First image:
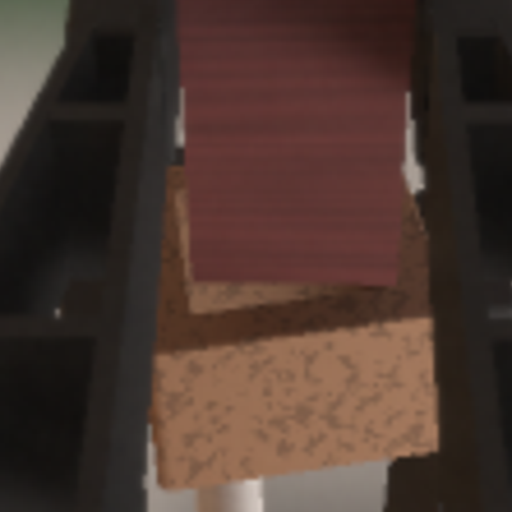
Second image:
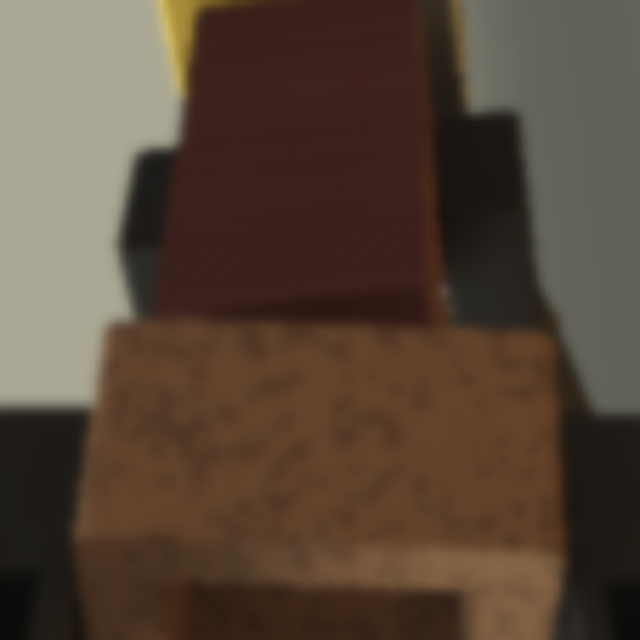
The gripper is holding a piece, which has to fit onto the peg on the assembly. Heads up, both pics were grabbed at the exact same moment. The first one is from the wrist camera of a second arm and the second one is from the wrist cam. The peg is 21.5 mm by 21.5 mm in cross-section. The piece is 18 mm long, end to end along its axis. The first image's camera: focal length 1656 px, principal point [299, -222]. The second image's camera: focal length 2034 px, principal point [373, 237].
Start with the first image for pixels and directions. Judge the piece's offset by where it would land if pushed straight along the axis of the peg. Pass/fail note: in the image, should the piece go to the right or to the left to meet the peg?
To the right
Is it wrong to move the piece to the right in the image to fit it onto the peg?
No
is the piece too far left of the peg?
yes
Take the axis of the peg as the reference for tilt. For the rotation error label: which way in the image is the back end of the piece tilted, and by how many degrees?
Right, 3°
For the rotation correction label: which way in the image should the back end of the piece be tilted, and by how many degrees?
Left, 3°
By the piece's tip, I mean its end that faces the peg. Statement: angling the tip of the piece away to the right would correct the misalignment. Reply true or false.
true
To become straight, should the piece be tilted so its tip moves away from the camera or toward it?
It should be tilted so its tip moves toward the camera.
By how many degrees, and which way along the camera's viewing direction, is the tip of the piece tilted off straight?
14° away from the camera
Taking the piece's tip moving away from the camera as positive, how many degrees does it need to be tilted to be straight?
-14°
